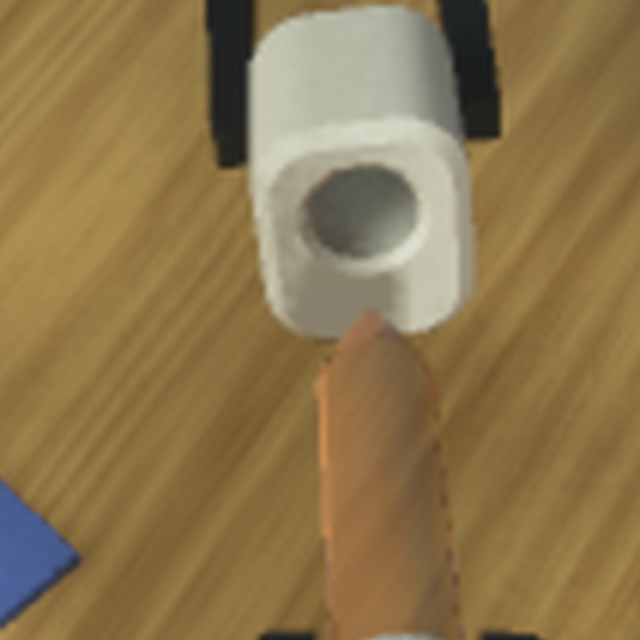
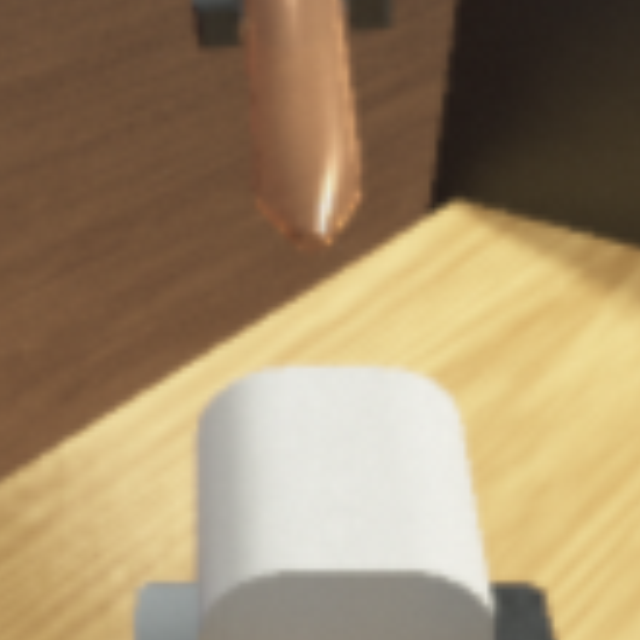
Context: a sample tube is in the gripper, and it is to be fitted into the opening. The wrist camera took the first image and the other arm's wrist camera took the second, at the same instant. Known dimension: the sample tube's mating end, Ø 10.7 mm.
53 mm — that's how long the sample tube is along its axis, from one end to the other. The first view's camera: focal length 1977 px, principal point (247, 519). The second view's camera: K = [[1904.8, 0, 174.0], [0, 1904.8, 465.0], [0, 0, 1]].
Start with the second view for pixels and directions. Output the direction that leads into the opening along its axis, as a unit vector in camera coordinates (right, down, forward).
[0.00, 0.67, -0.74]

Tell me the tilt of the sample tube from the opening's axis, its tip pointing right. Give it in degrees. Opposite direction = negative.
0

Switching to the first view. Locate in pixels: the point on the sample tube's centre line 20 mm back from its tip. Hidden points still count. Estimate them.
(382, 458)

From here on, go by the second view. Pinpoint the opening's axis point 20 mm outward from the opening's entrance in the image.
(311, 312)

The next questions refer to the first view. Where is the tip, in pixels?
(371, 321)

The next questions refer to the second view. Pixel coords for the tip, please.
(312, 243)

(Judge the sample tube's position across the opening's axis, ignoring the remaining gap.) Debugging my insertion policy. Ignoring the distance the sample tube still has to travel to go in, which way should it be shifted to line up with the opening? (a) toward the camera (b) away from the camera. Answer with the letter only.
b

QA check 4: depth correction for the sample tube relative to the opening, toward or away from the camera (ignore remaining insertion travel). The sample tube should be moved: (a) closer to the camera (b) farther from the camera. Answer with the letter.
b

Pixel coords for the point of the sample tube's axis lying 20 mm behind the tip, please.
(303, 130)

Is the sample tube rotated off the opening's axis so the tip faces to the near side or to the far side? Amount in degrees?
0°

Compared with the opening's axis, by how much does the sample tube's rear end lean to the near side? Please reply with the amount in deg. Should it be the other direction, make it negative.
0

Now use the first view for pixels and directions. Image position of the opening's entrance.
(364, 219)

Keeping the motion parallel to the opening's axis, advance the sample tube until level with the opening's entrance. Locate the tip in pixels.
(359, 180)

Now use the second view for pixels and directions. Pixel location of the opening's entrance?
(323, 450)

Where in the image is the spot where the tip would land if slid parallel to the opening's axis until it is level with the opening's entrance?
(327, 407)

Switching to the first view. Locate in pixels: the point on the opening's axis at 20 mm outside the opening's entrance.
(374, 334)
